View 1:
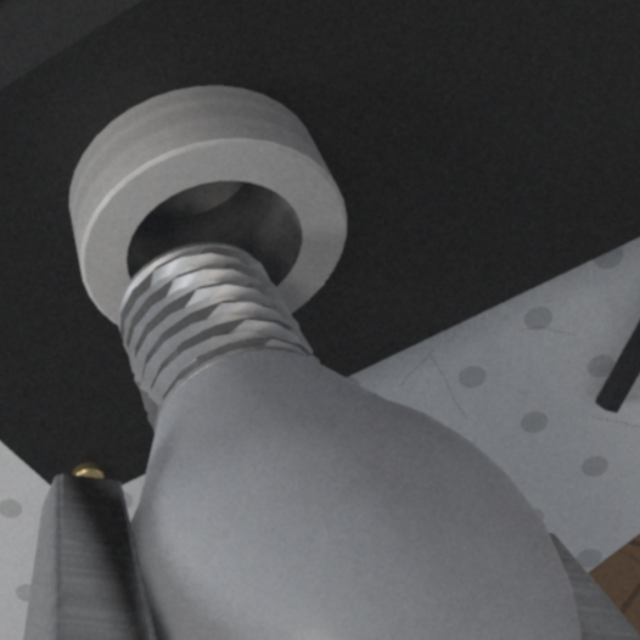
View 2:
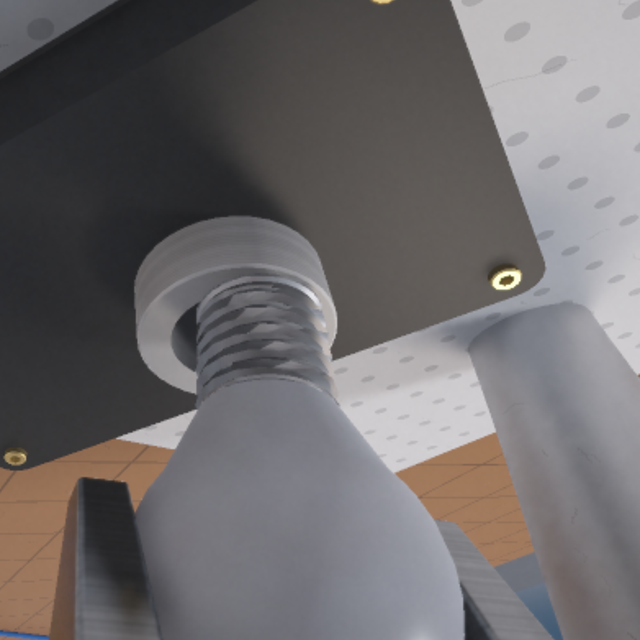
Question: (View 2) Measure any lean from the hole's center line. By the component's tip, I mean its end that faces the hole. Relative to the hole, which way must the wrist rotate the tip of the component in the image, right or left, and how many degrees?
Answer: Left, 5 degrees

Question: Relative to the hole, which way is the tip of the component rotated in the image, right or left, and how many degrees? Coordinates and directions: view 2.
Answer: Right, 5 degrees

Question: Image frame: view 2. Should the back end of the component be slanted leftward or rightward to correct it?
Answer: It should be slanted rightward.

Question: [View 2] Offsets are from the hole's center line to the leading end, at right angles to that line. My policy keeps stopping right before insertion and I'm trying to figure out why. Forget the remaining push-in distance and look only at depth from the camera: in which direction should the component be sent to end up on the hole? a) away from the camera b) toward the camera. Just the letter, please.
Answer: a

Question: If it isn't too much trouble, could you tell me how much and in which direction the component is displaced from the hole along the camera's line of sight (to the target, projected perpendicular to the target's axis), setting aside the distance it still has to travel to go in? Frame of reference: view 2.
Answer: 5.3 mm toward the camera

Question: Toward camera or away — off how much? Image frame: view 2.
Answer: 5.3 mm toward the camera.

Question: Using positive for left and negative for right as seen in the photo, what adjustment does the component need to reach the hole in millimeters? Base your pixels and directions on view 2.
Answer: +3.6 mm

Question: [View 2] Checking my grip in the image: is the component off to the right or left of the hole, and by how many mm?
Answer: Right, 3.6 mm

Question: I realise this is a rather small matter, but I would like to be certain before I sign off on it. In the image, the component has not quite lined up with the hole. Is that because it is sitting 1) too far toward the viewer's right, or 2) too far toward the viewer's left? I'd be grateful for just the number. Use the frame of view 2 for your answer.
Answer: 1

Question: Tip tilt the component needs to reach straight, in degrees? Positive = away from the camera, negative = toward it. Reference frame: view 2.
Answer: +2°

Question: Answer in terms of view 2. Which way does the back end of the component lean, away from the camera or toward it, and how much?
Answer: Away from the camera, 2 degrees.

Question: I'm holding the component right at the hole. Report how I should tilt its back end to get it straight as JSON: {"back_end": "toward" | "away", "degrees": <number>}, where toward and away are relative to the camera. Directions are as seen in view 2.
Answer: {"back_end": "toward", "degrees": 2}
